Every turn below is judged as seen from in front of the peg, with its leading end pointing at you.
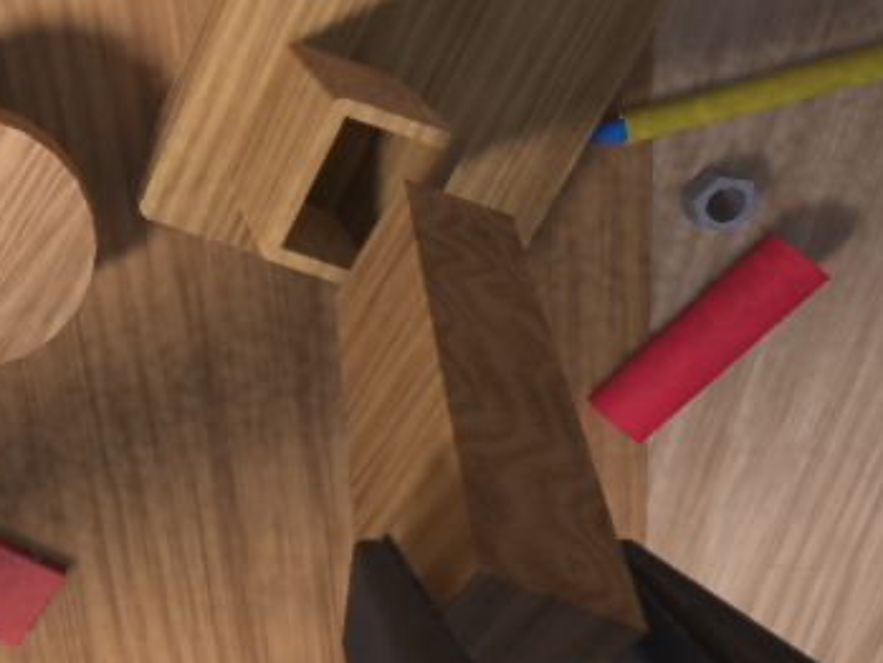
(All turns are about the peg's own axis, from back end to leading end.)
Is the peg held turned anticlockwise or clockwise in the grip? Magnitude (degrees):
15.0° anticlockwise
